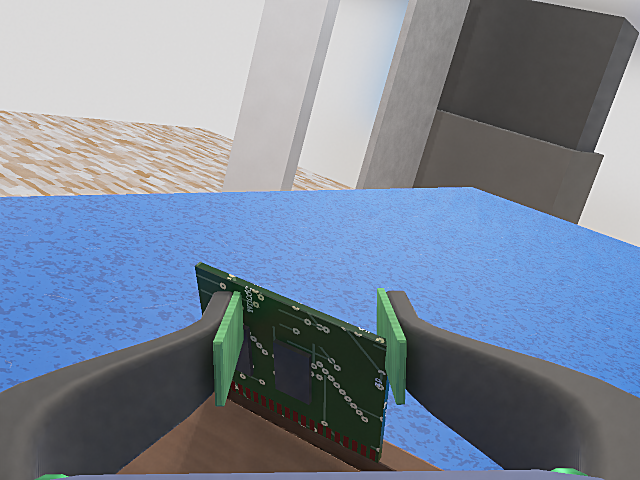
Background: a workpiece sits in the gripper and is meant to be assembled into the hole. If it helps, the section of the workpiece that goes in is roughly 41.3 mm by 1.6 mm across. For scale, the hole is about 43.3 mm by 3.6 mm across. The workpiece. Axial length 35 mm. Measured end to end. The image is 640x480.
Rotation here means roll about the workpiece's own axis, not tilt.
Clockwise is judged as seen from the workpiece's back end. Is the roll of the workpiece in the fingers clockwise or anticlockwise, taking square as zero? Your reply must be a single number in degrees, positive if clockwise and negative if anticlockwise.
31
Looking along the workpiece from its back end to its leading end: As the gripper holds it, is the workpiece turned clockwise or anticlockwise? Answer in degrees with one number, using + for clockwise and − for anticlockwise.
31
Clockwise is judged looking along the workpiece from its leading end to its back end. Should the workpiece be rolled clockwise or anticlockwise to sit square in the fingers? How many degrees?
Clockwise, 31°
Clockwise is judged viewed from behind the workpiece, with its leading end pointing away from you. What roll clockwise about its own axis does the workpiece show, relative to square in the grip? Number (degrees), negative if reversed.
31
